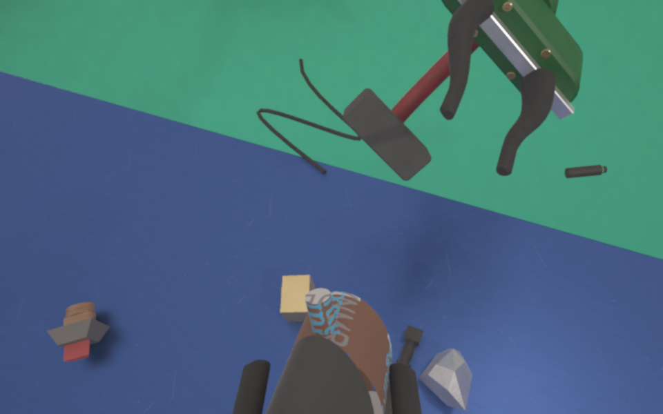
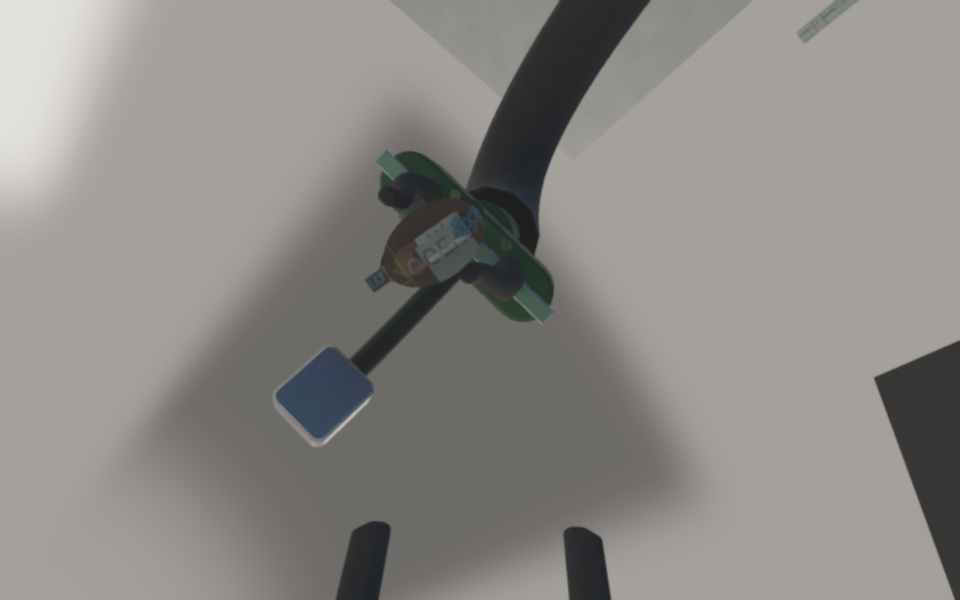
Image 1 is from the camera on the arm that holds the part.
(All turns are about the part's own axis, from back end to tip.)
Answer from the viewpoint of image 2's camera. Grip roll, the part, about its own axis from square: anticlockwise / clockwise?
clockwise
